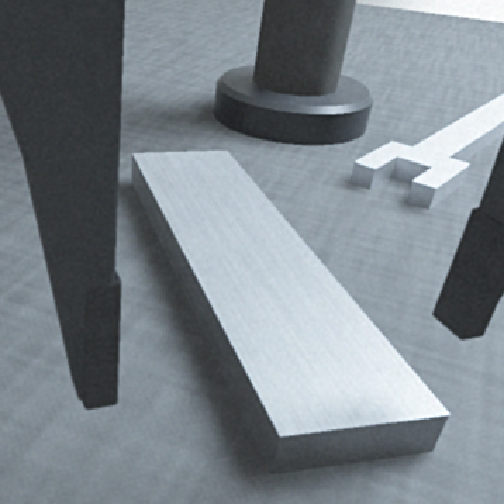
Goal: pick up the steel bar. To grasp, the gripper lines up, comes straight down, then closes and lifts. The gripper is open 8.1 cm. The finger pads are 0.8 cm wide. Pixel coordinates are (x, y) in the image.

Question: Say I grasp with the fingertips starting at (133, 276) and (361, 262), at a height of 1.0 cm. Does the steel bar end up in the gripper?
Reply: Yes.
